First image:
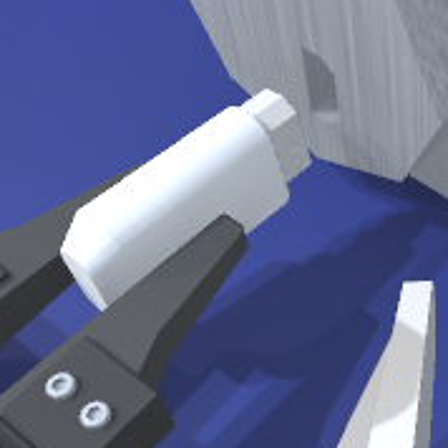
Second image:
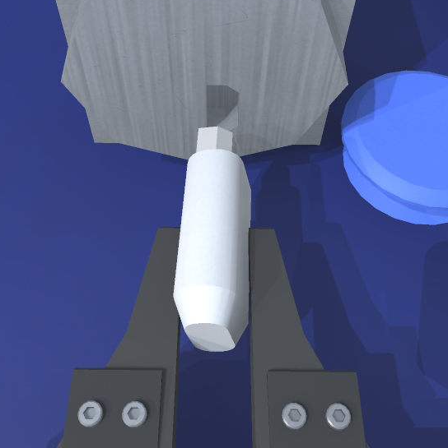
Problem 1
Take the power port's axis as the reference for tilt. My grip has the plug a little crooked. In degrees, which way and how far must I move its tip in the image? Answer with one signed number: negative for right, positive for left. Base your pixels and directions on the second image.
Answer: 3°

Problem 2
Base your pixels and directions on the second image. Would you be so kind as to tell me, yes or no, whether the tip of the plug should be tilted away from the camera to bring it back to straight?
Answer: No

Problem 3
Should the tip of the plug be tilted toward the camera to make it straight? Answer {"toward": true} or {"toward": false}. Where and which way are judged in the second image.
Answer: {"toward": true}

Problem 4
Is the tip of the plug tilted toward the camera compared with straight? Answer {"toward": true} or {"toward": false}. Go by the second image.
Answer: {"toward": false}

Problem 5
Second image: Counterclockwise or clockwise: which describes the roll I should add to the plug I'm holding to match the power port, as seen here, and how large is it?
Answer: Clockwise, 12°.

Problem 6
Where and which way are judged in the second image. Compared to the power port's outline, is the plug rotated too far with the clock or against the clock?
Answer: against

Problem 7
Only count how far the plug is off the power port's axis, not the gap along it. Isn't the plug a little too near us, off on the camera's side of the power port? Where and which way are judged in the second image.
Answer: No

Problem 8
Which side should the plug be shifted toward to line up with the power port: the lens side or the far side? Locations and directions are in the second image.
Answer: the lens side
